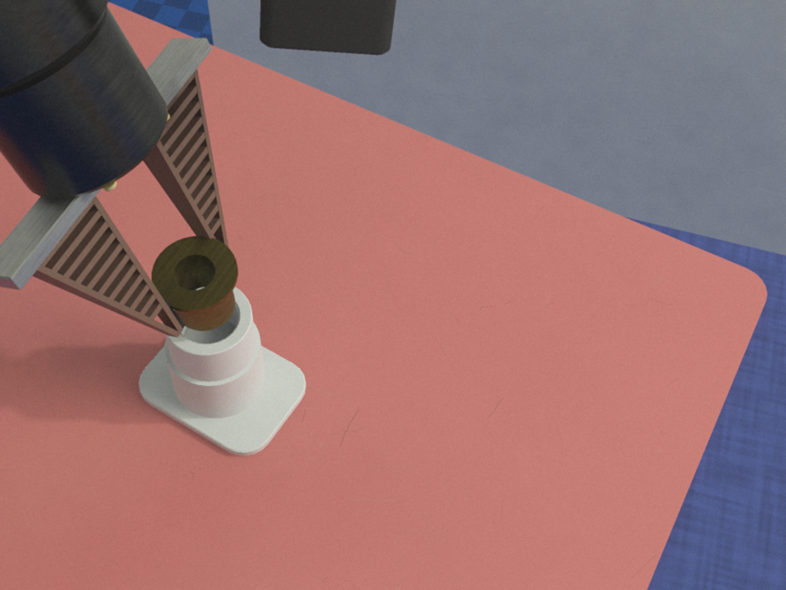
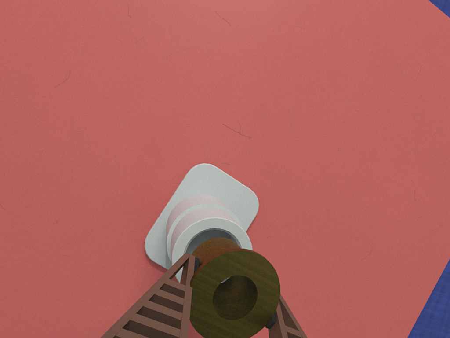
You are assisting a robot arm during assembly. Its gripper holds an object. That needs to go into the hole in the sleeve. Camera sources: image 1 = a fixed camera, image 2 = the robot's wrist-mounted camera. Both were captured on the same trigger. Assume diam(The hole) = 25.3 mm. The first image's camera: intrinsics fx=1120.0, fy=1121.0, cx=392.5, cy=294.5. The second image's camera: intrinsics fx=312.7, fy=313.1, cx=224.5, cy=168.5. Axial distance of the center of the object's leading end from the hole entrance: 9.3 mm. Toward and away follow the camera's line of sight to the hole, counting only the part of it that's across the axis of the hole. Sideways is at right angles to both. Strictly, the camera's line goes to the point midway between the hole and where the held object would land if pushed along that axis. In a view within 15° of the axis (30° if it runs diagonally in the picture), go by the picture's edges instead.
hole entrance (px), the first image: (207, 316)
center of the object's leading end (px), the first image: (205, 304)
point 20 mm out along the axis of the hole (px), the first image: (202, 289)
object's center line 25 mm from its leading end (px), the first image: (194, 273)
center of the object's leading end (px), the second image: (216, 266)
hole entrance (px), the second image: (213, 258)
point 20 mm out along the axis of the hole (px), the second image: (221, 276)
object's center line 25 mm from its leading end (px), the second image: (234, 296)
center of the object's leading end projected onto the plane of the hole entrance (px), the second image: (213, 258)
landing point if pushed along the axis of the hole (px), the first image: (207, 316)
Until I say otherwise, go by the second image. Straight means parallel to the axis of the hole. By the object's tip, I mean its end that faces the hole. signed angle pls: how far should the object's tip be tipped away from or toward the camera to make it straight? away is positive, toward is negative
+4°
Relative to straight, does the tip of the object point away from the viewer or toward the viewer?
toward
